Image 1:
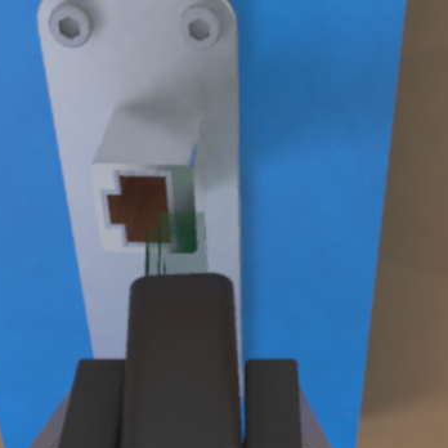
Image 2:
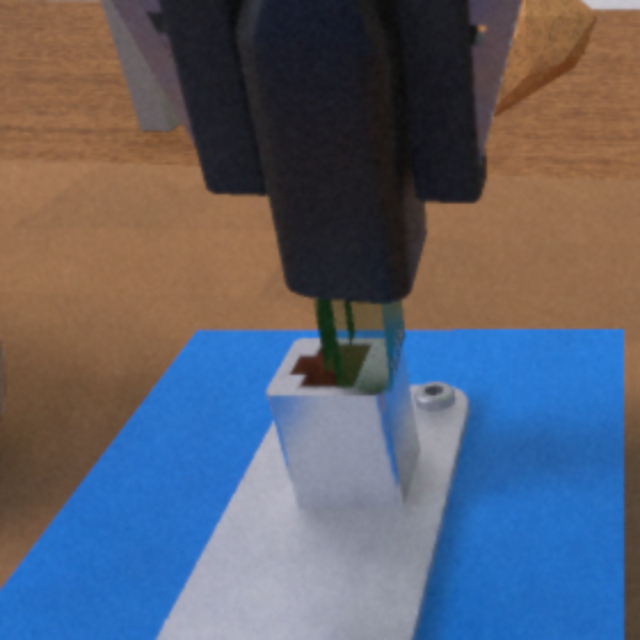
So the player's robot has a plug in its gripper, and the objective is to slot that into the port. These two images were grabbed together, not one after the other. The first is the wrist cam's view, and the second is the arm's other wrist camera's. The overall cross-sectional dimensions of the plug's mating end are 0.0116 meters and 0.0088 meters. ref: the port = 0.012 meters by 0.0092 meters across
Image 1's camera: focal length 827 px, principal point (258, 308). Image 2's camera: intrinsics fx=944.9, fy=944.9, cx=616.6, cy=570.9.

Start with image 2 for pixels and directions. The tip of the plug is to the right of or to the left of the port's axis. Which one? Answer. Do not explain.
Right

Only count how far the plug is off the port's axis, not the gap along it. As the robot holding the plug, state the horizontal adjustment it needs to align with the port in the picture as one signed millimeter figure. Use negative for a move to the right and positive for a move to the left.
+4.5 mm
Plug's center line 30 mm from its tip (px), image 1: (185, 403)
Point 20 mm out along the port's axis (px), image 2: (304, 214)
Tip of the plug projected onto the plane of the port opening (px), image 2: (375, 378)
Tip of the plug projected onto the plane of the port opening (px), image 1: (186, 231)

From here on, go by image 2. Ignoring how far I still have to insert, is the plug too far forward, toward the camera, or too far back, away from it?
It's too far forward.

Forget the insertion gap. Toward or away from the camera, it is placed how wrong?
Too much toward the camera

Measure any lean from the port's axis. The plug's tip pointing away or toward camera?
away
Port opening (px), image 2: (337, 365)
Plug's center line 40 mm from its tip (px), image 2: (330, 29)

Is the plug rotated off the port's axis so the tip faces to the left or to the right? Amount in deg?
Left, 3 degrees
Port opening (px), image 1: (145, 210)
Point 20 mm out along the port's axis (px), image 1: (123, 291)
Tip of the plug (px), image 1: (184, 239)
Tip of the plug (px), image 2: (372, 363)
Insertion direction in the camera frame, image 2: [0.00, 0.76, 0.65]

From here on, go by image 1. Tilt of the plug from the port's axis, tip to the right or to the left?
Left

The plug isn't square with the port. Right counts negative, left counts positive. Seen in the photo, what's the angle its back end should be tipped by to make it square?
8°
